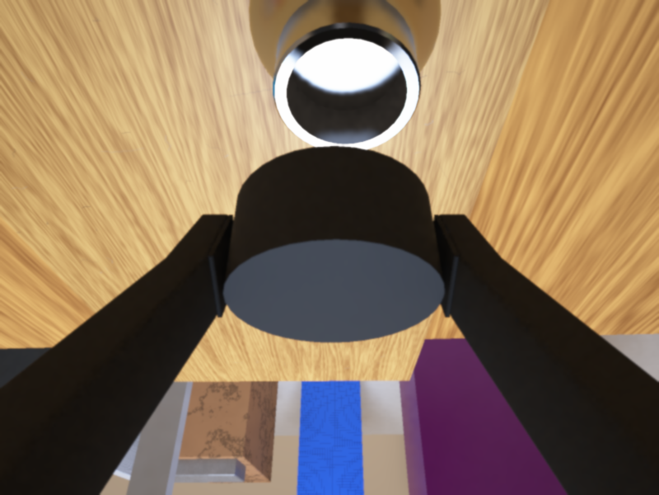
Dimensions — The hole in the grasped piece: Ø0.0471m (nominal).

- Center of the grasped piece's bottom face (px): (333, 216)
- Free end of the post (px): (346, 97)
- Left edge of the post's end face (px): (275, 99)
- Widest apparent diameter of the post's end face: 143 px
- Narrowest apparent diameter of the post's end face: 123 px
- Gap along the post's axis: 45.7 mm
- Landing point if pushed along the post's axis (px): (333, 106)

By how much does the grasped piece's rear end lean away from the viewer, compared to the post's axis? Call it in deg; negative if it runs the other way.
2

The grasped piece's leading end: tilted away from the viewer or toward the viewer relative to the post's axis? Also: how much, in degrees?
Toward, 2 deg

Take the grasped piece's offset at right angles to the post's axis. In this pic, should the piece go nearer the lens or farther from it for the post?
Nearer
